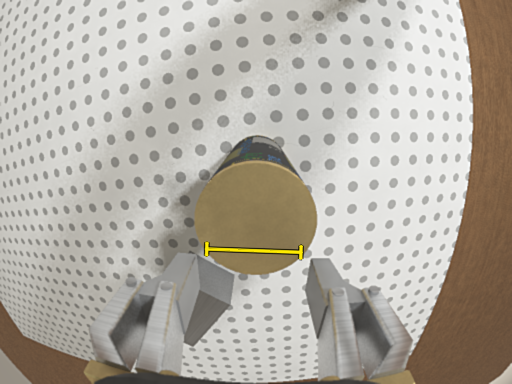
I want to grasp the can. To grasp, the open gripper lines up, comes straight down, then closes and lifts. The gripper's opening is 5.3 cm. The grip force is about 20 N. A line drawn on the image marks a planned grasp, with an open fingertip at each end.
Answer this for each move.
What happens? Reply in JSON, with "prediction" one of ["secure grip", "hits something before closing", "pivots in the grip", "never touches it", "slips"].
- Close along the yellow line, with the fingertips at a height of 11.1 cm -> {"prediction": "slips"}
